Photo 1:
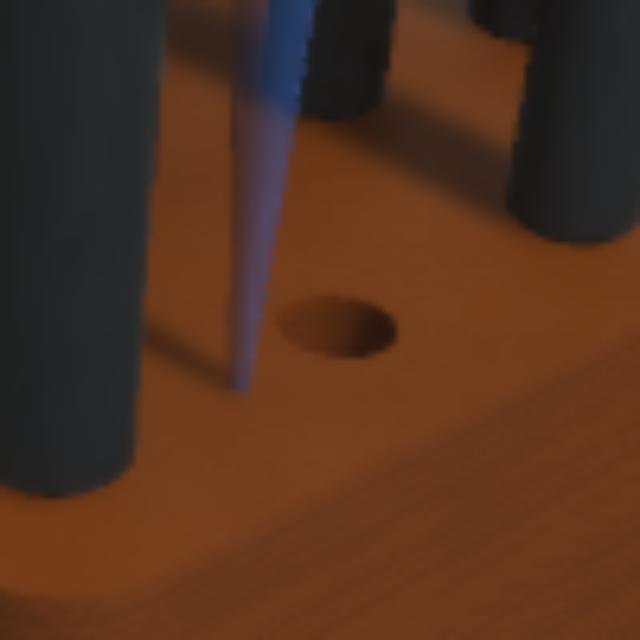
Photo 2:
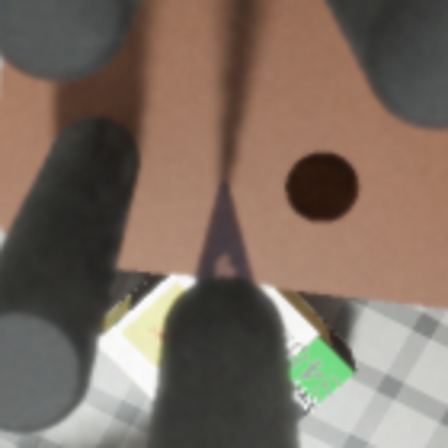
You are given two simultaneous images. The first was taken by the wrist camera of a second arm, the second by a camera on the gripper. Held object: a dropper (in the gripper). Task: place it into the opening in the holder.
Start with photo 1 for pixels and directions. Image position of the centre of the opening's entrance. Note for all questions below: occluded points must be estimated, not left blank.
(337, 326)

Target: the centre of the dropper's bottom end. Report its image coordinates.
(238, 387)

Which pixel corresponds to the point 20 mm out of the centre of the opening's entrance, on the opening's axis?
(364, 99)

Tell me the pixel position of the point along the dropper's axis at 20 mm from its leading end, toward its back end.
(259, 152)

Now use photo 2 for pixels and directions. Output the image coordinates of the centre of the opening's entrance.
(322, 187)

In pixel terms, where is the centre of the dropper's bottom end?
(223, 188)

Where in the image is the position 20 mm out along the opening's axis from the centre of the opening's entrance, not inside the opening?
(333, 231)

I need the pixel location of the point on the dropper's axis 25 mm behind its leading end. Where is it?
(223, 244)

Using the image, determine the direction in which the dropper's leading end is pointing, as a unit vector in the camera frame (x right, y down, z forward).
[0.00, -0.24, 0.97]

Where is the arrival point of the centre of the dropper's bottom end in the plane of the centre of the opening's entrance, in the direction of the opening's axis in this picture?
(223, 187)

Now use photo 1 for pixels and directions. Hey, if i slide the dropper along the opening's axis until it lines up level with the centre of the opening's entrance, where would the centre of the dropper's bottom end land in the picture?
(237, 388)

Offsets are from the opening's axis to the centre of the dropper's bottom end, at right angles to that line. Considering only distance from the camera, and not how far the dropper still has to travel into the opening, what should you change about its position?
Move it farther from the camera

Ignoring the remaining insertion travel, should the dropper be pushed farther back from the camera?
Yes.

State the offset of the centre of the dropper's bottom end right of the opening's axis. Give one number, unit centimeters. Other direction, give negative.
-0.73

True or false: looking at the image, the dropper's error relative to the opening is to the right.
False
